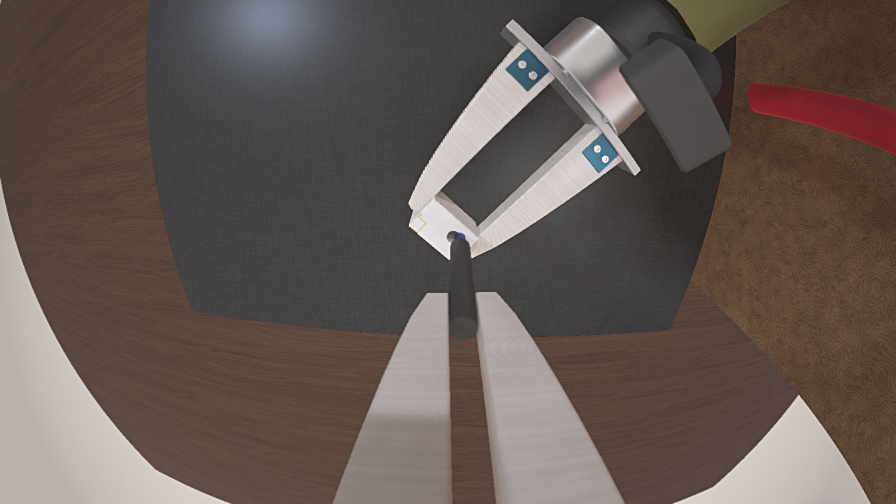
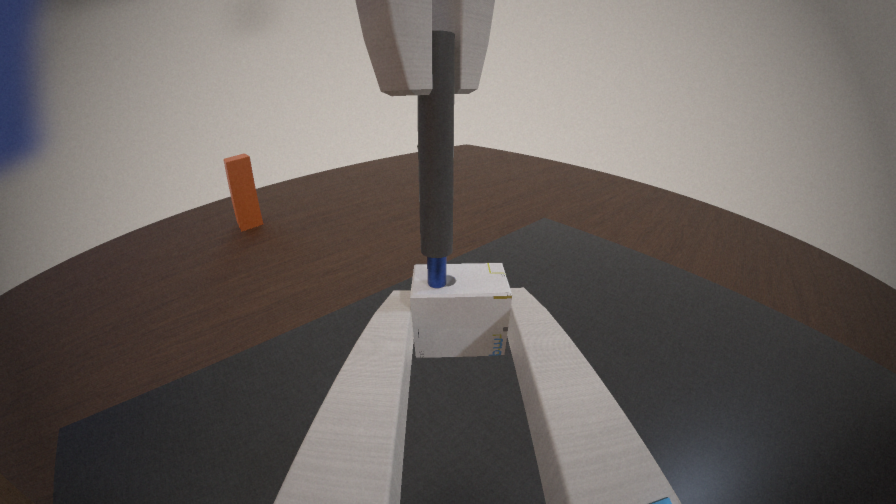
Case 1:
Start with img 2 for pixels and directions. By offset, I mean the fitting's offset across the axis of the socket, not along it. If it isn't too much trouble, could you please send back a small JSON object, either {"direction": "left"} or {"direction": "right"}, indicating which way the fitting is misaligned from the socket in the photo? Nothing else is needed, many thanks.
{"direction": "left"}

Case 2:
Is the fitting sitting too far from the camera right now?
No

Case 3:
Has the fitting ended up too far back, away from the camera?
No

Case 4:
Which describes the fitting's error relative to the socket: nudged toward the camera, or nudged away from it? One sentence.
It's nudged toward the camera.
